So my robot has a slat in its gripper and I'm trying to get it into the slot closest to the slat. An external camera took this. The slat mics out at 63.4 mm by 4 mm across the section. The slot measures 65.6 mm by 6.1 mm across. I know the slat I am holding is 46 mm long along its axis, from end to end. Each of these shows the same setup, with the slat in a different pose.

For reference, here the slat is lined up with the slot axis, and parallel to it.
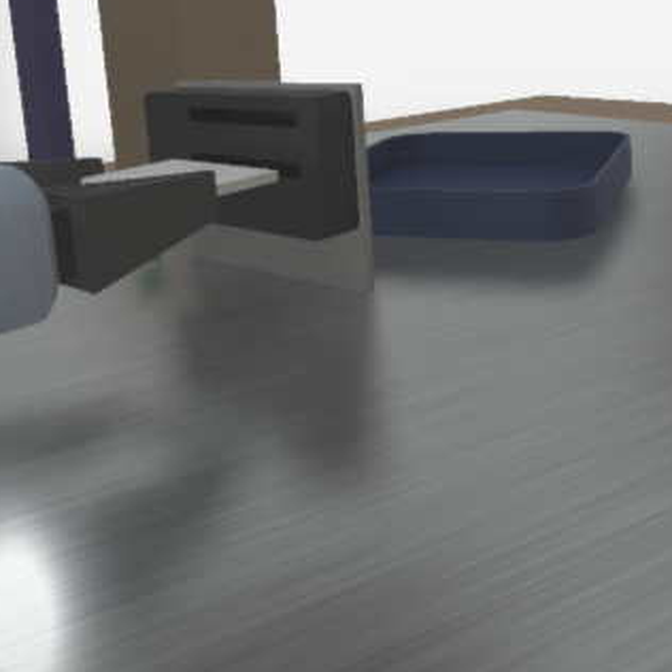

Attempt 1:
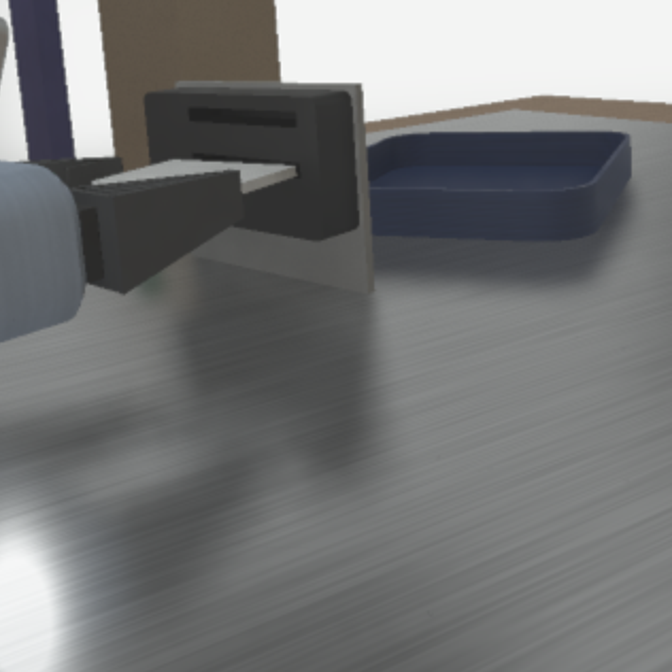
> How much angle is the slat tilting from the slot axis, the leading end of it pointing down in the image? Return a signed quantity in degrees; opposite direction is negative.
-2.3
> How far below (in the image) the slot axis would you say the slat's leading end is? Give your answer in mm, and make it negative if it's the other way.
0.0
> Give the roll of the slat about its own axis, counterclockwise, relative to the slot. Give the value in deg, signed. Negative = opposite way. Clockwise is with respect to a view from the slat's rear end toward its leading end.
0.0
